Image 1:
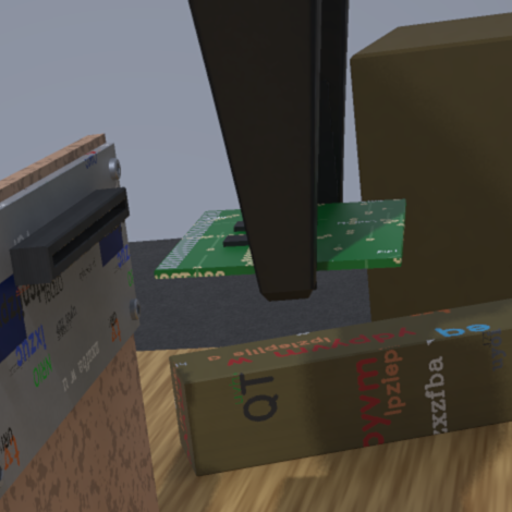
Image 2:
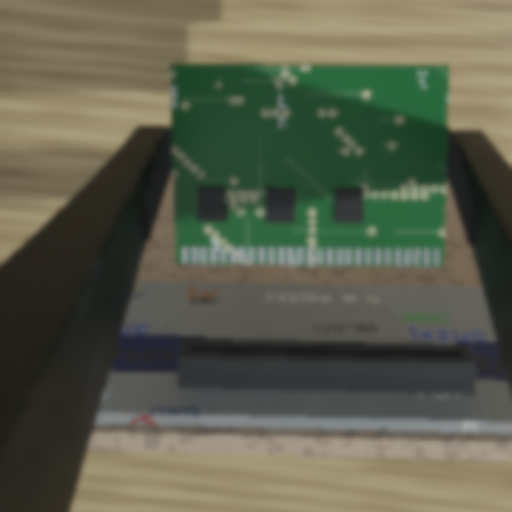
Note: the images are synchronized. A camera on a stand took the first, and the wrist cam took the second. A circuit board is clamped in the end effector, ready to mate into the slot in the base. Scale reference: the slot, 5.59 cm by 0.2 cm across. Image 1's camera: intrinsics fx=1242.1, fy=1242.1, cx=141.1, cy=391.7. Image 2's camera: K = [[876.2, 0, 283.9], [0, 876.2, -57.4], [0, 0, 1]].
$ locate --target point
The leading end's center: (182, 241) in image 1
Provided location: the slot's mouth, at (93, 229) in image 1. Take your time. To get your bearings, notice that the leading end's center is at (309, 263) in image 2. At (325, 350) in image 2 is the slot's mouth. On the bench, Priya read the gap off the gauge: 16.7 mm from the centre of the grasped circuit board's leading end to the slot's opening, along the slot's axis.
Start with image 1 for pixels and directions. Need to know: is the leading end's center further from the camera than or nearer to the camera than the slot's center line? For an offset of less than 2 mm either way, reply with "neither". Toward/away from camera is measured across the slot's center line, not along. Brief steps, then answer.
Image 1: leading end at (182, 241), slot at (93, 229)
Image 2: leading end at (309, 263), slot at (325, 350)
Let g be the gap along the axis, d the offset away from image 1's camera, and s the offset downward in image 1
s ≈ 4.0 mm
In image 1 it looks 17.3 mm out along the axis: 0.96 g + 0.28 d = 17.3
In image 2 it looks -3.7 mm across the axis (right is positive): -0.99 d + 0.16 s = -3.7
Solving: g = 16.7 mm, d = 4.4 mm
Final answer: further
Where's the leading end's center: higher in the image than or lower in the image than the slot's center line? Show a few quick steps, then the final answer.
Leading end at (182, 241), slot at (93, 229)
Gap along the axis ≈ 16.7 mm
Pushed straight in, it lands at (101, 249)
Its miss has a component of 20.3 px toward the bottom of the picture
Scale that way ≈ 5.04 px/mm
Offset = 20.3 / 5.04 = 4.0 mm
Final answer: lower
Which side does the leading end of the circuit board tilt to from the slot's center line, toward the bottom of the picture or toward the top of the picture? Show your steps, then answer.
Leading end at (182, 241)
30 mm back along its center line: (334, 233)
If it were straight, that would be at (334, 227)
The difference has a component of 5.5 px toward the bottom of the picture
At about 5.22 px/mm, that's 5.5 / 5.22 = 1.1 mm
Its tail end leans asin(1.1 / 30) = 2° that way, so its leading end points toward the top of the picture
Final answer: up
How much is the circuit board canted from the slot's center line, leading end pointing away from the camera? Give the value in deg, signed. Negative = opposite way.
-1
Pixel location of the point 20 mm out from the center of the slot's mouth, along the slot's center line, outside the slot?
(192, 219)
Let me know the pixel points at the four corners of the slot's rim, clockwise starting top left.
(53, 255), (124, 199), (126, 208), (55, 266)
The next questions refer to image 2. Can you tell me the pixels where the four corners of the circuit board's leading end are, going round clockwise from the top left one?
(180, 260), (439, 263), (440, 267), (179, 264)
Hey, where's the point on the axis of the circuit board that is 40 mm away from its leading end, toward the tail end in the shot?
(308, 79)
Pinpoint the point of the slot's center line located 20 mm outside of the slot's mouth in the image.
(326, 263)
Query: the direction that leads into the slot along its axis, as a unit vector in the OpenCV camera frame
[0.00, 0.98, 0.21]
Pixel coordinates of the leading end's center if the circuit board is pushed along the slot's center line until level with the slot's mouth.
(308, 335)
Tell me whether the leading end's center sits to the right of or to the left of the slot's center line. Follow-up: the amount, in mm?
left, 3.6 mm
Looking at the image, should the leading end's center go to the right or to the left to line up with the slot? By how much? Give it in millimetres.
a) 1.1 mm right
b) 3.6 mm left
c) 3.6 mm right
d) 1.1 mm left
c
